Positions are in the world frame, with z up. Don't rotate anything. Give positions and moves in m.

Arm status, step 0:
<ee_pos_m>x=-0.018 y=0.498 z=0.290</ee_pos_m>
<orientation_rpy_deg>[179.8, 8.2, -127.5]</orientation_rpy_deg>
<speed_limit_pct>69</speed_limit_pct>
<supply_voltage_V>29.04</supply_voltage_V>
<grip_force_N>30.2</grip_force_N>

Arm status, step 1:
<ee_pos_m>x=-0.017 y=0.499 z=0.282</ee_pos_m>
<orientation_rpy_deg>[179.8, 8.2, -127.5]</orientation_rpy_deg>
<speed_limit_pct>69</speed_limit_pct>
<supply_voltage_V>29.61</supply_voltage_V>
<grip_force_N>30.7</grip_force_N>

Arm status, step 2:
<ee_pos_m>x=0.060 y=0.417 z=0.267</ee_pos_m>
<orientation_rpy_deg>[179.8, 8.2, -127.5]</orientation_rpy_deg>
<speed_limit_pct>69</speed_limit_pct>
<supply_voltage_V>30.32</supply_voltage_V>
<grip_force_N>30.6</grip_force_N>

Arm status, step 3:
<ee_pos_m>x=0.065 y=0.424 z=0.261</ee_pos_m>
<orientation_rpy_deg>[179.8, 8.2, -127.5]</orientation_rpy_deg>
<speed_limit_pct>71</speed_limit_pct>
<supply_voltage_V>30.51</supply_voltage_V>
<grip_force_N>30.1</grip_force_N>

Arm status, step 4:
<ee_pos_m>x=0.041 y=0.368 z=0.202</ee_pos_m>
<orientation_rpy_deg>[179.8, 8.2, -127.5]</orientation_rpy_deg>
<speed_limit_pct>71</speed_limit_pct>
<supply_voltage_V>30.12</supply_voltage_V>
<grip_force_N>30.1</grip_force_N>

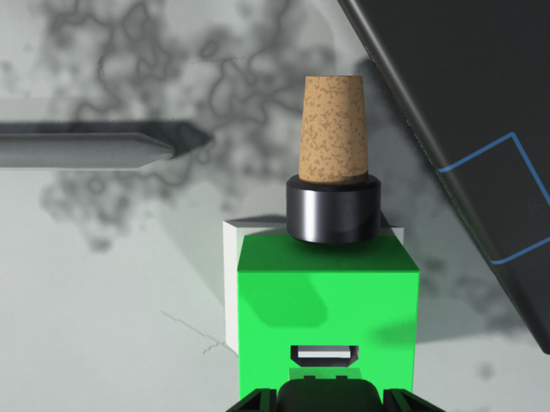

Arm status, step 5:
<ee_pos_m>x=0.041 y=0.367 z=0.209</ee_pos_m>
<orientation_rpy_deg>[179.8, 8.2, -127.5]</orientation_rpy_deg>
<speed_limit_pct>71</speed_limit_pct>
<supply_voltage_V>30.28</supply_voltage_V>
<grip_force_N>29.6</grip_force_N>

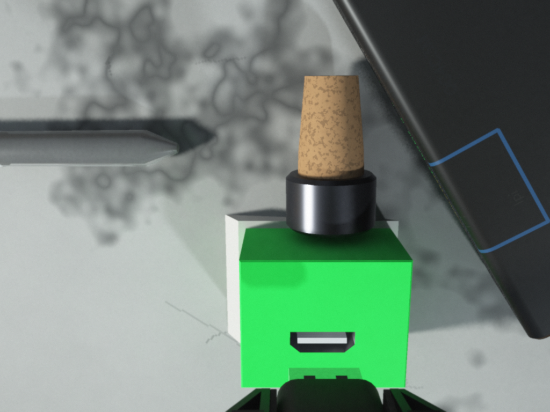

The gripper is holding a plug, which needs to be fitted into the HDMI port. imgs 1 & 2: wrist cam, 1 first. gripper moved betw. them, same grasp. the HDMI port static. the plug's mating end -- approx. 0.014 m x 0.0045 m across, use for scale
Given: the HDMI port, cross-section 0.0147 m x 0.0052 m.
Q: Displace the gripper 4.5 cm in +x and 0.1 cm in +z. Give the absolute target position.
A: x=0.086 y=0.367 z=0.210
